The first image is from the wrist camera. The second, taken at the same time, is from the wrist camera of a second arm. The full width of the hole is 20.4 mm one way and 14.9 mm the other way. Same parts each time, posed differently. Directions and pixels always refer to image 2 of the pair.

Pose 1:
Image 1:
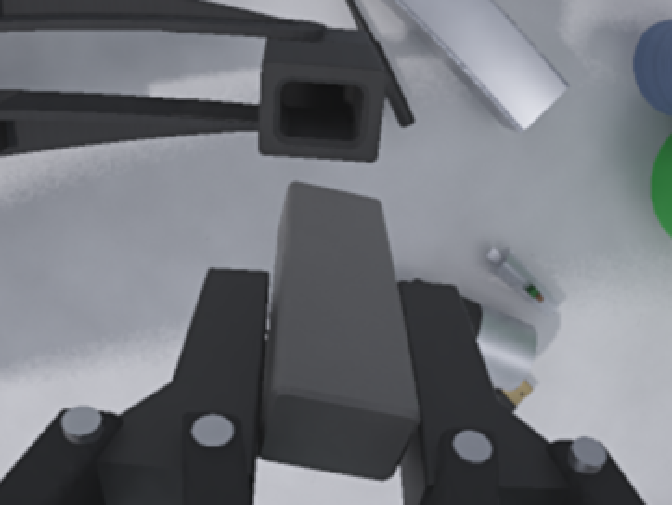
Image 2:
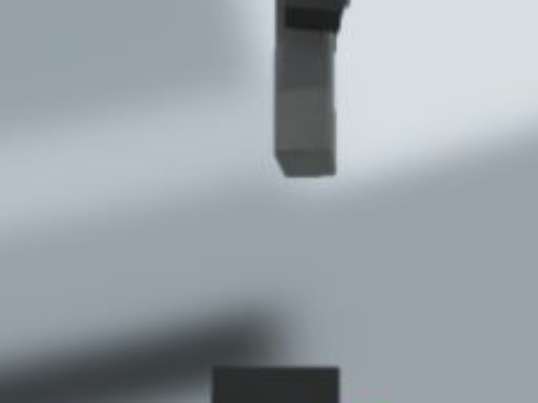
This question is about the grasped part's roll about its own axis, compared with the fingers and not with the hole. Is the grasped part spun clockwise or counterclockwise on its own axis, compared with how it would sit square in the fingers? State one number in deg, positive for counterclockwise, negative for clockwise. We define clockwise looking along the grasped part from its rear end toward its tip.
-8
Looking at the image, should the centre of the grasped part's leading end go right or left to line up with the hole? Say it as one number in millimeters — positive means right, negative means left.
-6.2
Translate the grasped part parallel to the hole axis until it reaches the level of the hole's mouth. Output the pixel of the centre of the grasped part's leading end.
(305, 371)
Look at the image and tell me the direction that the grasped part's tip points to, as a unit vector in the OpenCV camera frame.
[0.00, 0.99, -0.11]
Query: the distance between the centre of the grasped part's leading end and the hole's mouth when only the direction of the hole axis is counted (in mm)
46.2 mm

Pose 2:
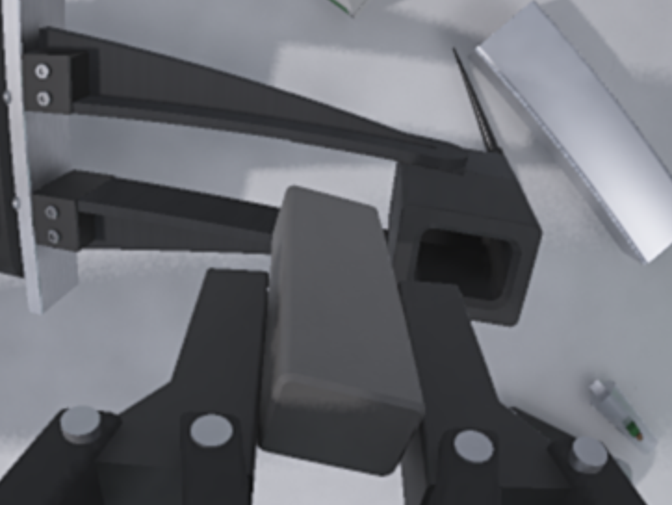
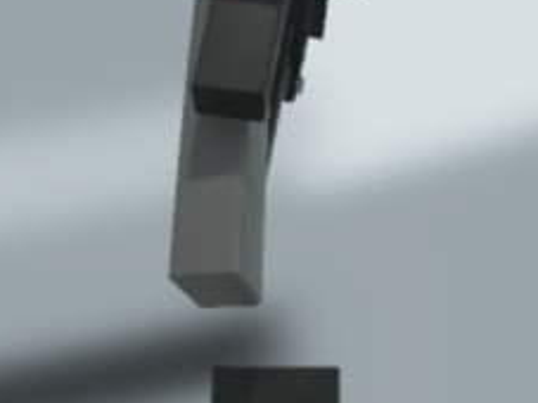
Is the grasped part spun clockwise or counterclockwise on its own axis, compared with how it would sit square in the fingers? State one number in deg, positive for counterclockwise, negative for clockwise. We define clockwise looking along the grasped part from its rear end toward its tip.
-12
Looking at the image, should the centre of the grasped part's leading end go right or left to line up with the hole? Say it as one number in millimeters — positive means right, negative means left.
+11.6
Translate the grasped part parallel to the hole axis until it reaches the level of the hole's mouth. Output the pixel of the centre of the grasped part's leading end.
(215, 359)
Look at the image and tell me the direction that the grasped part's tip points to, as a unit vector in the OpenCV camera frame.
[-0.02, 0.97, -0.25]
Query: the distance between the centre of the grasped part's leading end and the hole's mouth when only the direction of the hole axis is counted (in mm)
11.4 mm

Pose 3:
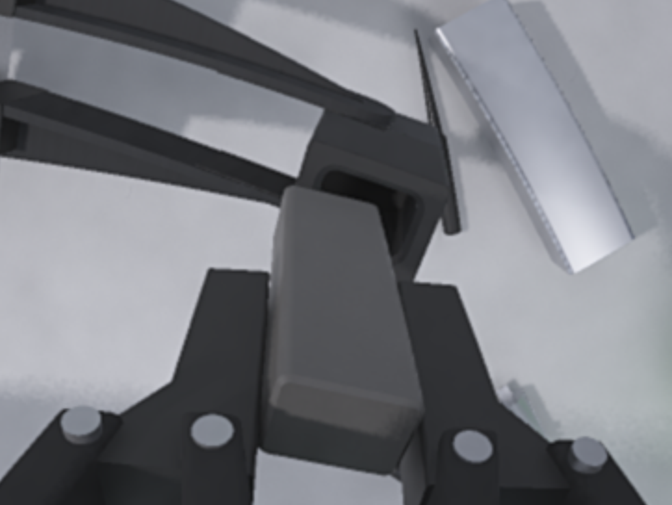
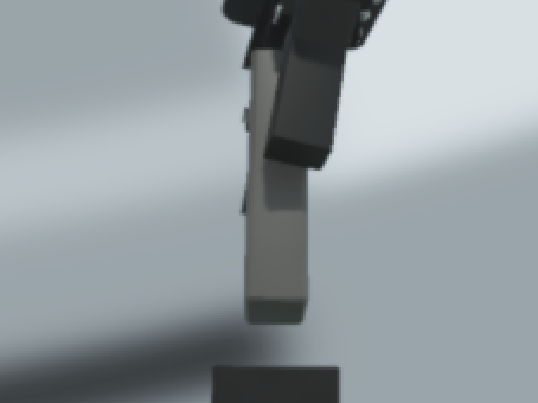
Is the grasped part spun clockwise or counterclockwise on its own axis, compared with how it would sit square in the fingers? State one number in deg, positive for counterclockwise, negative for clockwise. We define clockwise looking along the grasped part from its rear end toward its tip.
-10
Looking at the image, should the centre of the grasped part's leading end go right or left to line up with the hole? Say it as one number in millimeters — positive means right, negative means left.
+0.5
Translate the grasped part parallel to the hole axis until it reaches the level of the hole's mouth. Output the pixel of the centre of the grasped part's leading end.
(274, 368)
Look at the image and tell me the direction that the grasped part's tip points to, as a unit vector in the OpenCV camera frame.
[0.00, 0.96, -0.27]
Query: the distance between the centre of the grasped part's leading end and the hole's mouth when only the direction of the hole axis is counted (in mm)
11.3 mm

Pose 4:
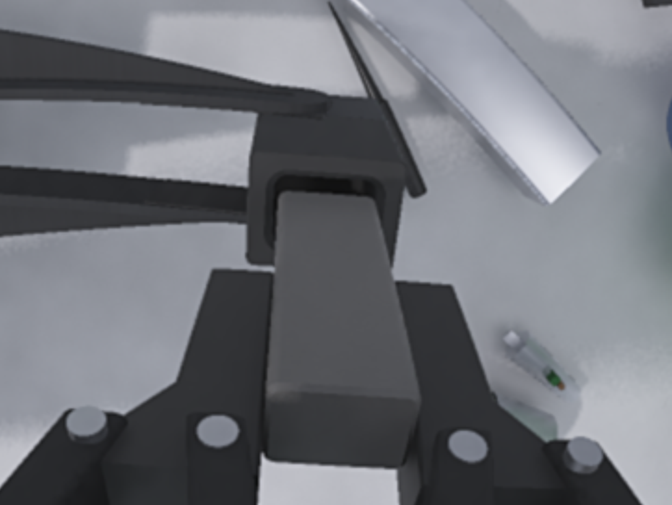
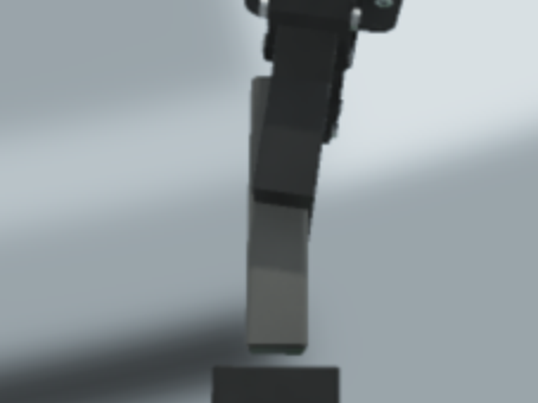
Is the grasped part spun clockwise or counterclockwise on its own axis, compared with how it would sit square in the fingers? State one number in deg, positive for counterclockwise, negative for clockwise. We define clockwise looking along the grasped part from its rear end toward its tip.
0
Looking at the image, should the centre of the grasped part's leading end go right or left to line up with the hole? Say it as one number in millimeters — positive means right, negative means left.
0.0
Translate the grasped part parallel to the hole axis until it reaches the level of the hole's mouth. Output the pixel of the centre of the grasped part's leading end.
(276, 370)
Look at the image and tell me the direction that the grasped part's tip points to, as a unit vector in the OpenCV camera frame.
[-0.01, 0.99, -0.13]
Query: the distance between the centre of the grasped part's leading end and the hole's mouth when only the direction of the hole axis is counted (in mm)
4.2 mm

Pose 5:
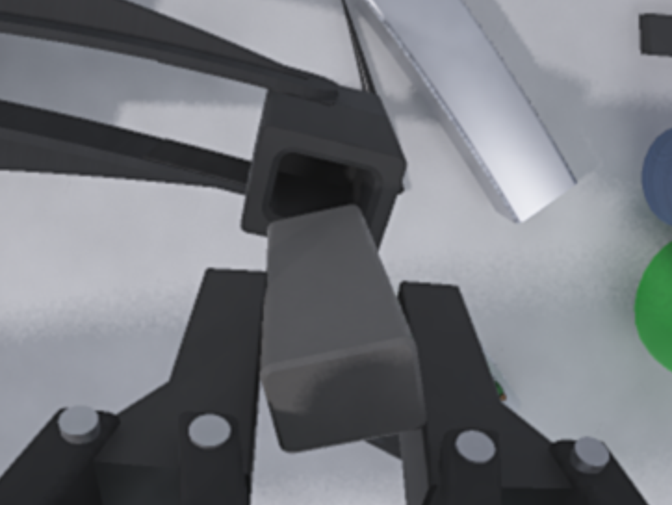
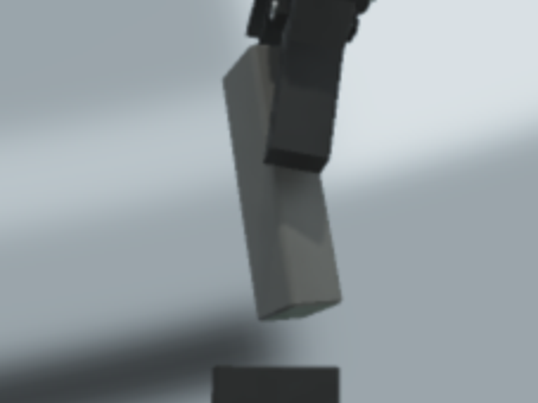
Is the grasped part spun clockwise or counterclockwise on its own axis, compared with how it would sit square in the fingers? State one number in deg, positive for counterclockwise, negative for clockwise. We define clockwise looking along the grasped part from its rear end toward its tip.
+17
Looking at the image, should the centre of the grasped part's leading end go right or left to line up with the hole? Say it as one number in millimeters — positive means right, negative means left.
-4.8
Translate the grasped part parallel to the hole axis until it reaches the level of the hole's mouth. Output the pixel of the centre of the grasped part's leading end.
(299, 371)
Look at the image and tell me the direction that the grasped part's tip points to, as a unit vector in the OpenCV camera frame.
[0.16, 0.98, -0.12]
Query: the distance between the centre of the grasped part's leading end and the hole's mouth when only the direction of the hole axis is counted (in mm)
12.6 mm
